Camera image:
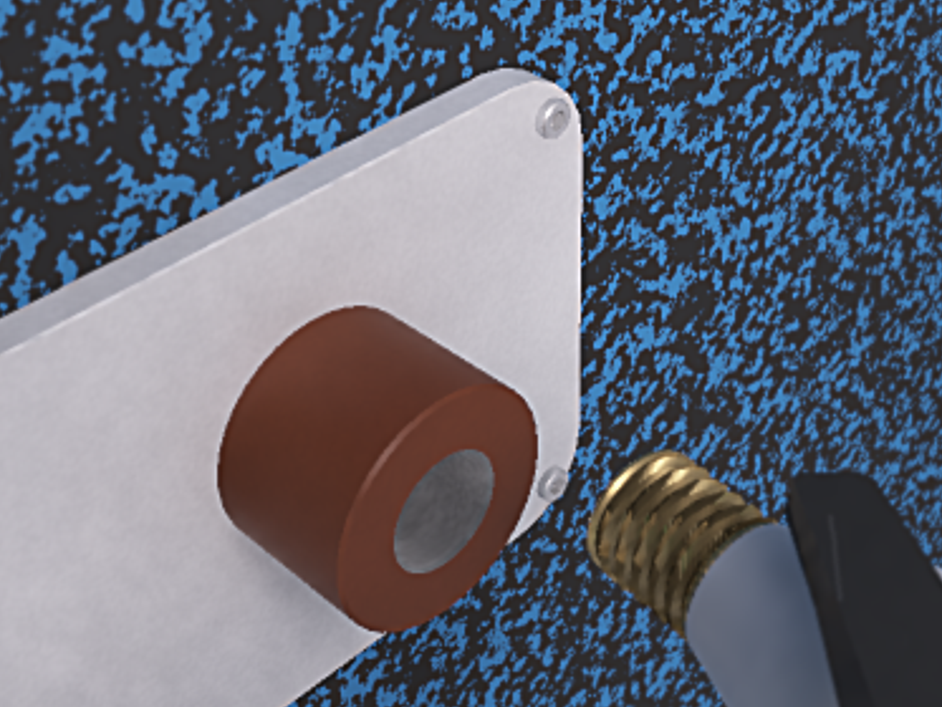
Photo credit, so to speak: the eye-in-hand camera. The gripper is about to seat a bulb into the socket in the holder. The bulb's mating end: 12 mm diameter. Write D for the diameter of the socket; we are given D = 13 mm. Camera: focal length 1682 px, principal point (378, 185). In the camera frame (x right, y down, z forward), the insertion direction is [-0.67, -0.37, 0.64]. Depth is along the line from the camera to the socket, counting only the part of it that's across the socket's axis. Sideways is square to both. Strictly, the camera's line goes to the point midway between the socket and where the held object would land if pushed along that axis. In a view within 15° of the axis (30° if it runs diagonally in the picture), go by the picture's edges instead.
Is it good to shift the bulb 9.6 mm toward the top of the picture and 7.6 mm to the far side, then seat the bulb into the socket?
Not yet. That move goes the wrong way. Swing the bulb's tail end 5° toward the top of the picture and 5° to the far side, pivoting on its leading end. Move the bulb 9.6 mm toward the bottom of the picture and 7.6 mm to the far side. Then push it straight in.
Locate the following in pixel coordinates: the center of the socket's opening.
(444, 511)
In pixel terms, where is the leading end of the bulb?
(637, 507)
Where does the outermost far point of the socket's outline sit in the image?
(476, 530)
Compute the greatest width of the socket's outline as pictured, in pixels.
140 px
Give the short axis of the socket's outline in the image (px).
75 px
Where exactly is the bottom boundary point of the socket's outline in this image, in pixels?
(406, 570)
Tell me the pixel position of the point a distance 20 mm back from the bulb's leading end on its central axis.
(820, 652)
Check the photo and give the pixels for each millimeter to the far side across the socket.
5.8
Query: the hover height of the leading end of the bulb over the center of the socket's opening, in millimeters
20.3 mm
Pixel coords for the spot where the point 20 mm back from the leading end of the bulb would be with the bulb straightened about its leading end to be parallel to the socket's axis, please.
(842, 638)
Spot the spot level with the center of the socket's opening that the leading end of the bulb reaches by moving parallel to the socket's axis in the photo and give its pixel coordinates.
(464, 398)
